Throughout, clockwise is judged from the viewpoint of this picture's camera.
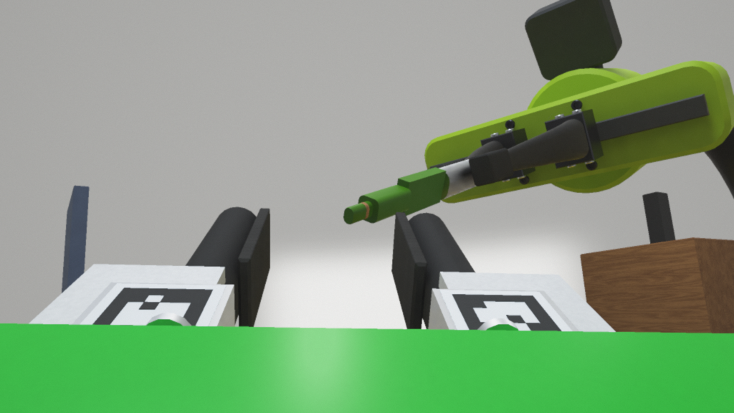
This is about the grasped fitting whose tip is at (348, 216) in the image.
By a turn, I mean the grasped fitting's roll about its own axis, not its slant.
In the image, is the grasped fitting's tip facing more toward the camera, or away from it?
Toward

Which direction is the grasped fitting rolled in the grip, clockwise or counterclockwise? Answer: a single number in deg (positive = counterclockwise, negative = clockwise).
-28.7
